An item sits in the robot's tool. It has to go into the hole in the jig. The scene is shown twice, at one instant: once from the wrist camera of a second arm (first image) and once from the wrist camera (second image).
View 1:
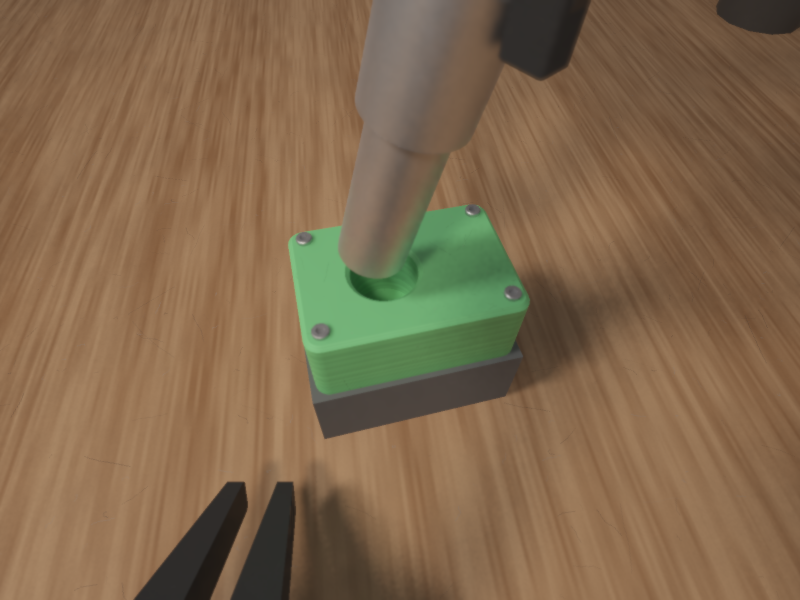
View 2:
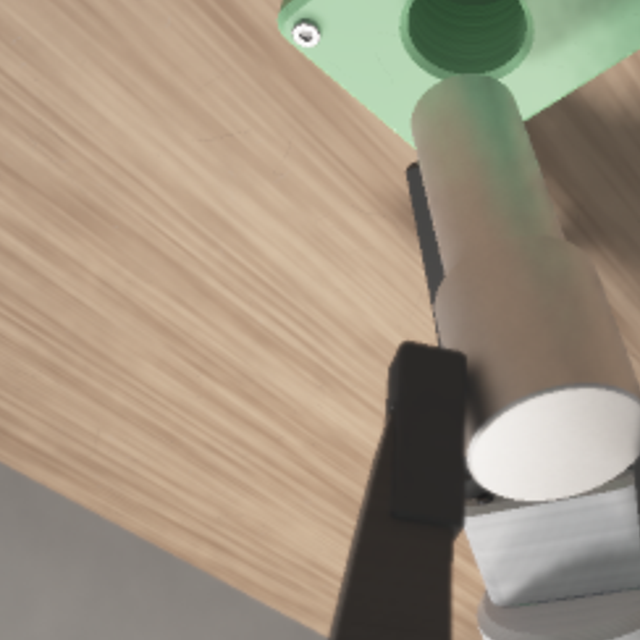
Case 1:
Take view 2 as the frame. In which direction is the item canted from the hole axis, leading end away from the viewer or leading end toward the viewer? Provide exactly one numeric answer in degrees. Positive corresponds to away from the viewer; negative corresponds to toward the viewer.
5

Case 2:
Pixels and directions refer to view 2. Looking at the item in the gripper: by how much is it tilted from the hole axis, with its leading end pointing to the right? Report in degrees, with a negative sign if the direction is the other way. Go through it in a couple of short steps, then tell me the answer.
Leading end at (464, 120)
50 mm back along its center line: (524, 323)
If it were straight, that would be at (447, 344)
The difference has a component of 74.6 px to the right
At about 6.8 px/mm, that's 74.6 / 6.8 = 11.0 mm
Its tail end leans asin(11.0 / 50) = 13° that way, so its leading end points to the left
Answer: -13

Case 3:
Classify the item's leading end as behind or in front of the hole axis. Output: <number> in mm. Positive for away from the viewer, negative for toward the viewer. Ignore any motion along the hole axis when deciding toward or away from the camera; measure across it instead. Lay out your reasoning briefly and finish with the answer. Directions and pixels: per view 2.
View 2: leading end at (464, 120), hole at (466, 31)
View 1: leading end at (372, 250), hole at (384, 270)
Let g be the gap along the axis, d the offset away from view 2's camera, and s the offset to the right in view 2
s ≈ 0.9 mm
In view 2 it looks 15.2 mm out along the axis: 0.59 g + 0.8 d = 15.2
In view 1 it looks 5.6 mm out along the axis: 0.64 g - 0.64 d - 0.42 s = 5.6
Solving: g = 16.3 mm, d = 7.0 mm
Answer: 7.0
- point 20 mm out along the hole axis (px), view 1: (382, 224)
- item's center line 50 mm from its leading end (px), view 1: (423, 87)
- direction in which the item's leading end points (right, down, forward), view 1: [-0.25, 0.54, 0.80]
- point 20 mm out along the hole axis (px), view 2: (460, 103)
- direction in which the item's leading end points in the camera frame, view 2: [-0.18, -0.72, 0.67]
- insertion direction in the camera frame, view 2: [0.04, -0.78, 0.63]
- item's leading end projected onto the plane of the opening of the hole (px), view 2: (469, 62)
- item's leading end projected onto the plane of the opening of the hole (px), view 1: (374, 286)
